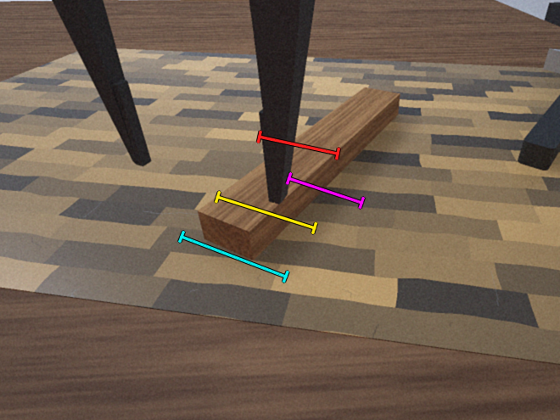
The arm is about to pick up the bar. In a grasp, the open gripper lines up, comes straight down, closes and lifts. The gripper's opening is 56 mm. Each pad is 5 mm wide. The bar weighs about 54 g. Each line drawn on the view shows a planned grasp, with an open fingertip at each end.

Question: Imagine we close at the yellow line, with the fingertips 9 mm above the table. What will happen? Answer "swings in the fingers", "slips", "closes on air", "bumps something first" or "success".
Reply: success
